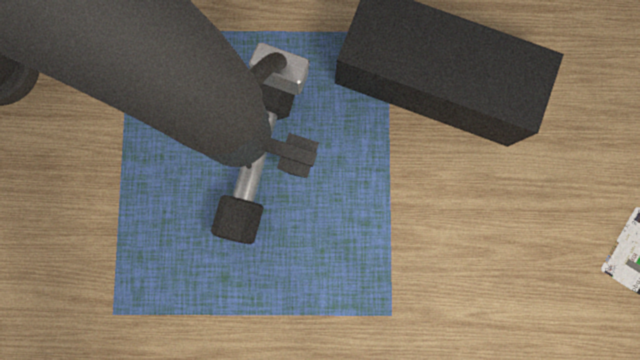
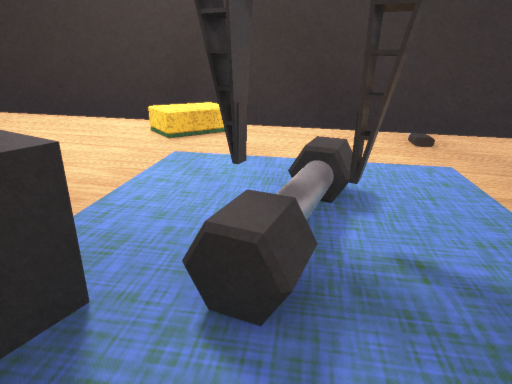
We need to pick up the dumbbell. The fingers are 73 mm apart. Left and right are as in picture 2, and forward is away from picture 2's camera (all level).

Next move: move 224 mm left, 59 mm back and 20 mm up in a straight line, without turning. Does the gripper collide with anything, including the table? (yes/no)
yes
